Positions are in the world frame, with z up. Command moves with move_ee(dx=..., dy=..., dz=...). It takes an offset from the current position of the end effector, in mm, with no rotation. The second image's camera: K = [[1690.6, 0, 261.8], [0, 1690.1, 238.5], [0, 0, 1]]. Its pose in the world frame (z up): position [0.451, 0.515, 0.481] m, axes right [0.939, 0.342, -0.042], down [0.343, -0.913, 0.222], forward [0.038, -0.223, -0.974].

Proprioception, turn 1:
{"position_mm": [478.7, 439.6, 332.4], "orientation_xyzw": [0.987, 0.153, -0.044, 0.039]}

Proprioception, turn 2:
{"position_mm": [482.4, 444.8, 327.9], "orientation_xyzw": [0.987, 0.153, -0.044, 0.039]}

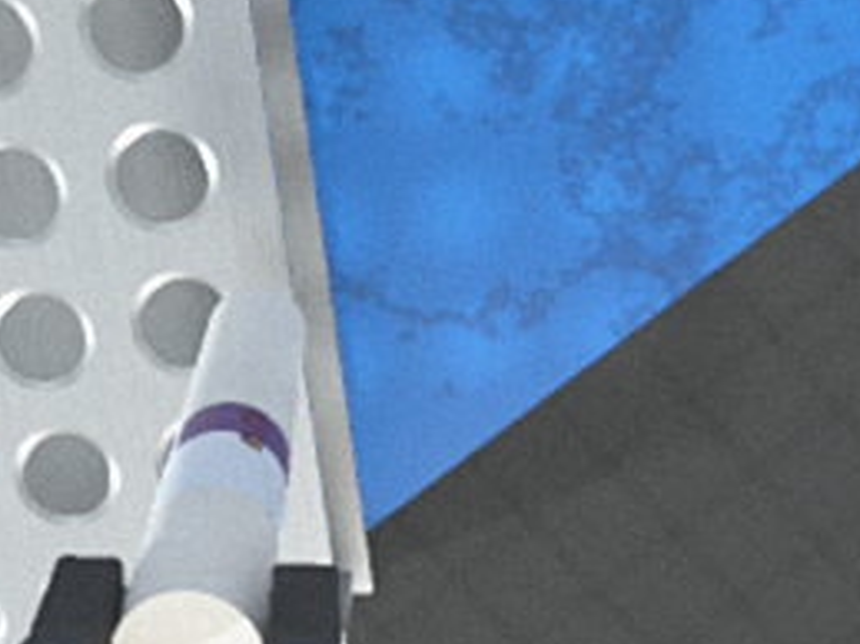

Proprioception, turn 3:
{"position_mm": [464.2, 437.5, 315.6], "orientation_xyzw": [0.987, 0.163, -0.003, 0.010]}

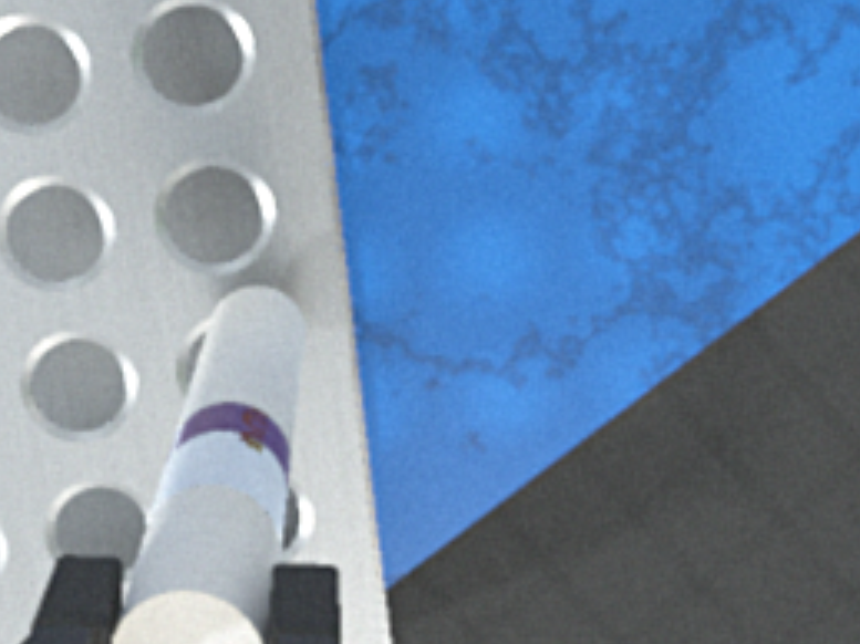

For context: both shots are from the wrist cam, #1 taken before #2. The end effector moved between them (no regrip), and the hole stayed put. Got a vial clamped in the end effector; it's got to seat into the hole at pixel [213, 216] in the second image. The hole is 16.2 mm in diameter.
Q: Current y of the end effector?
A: 437.5 mm
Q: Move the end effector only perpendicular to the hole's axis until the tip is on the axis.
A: move_ee(dx=-12.9, dy=13.4, dz=0.0)
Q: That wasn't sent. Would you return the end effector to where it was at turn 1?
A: move_ee(dx=14.5, dy=2.1, dz=16.8)
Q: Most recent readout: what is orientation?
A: [0.987, 0.163, -0.003, 0.010]
